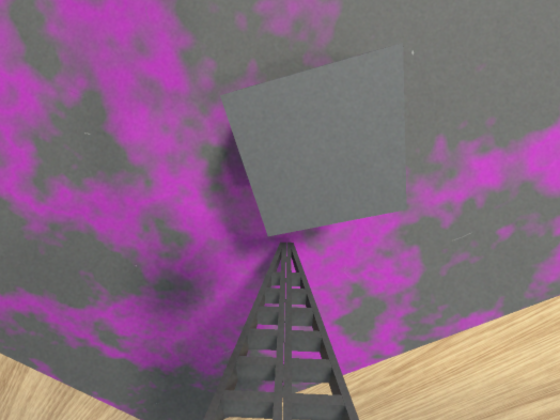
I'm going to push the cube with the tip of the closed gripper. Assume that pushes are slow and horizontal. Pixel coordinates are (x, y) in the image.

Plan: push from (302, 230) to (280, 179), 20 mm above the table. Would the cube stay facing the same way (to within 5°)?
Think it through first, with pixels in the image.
In the image, it goes mostly up.
The center of mass is at (315, 139).
The push's line passes left of the center of mass.
Pushing up, left of the center of mass, turns it clockwise.
Answer: No.
